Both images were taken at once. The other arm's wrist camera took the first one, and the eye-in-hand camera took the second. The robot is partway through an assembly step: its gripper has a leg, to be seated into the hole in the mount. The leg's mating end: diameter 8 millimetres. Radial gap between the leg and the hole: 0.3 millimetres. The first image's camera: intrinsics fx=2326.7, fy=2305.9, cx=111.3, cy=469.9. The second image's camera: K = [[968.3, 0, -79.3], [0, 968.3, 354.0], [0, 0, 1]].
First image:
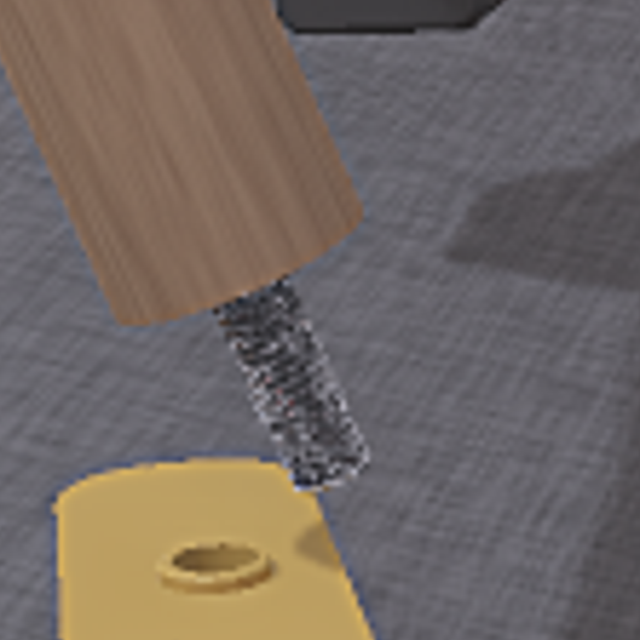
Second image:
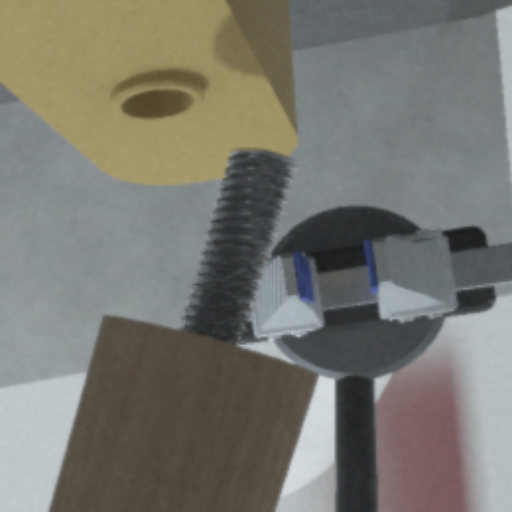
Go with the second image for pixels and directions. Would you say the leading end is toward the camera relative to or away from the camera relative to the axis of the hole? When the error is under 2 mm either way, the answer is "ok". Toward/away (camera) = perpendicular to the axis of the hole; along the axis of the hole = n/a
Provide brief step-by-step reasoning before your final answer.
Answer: The second image: leading end at (264, 158), hole at (157, 104)
The first image: leading end at (332, 474), hole at (214, 558)
Let g be the gap along the axis, d the offset away from the second image's camera, and s the offset to the right in the second image
s ≈ 11.8 mm
In the second image it looks 7.2 mm out along the axis: 0.92 g + 0.4 d - 0.02 s = 7.2
In the first image it looks 7.2 mm out along the axis: 0.95 g - 0.32 d - 0.06 s = 7.2
Solving: g = 8.2 mm, d = -0.3 mm
Answer: ok
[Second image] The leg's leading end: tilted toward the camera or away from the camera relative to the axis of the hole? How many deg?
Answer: Toward, 5 deg
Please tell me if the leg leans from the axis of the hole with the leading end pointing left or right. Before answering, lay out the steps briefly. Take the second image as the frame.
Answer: Leading end at (264, 158)
30 mm back along its center line: (189, 406)
If it were straight, that would be at (279, 416)
The difference has a component of 89.5 px left
At about 9.26 px/mm, that's 89.5 / 9.26 = 9.7 mm
Its tail end leans asin(9.7 / 30) = 19° that way, so its leading end points right
Answer: Right
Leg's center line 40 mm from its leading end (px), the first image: (161, 91)
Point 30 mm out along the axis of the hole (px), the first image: (192, 256)
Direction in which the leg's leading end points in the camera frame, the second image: [0.28, -0.96, -0.02]
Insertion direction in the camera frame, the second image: [0.00, -0.99, 0.17]
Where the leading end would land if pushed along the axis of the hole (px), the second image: (260, 91)
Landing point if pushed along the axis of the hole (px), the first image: (336, 555)
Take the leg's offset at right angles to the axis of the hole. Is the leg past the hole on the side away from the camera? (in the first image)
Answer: No
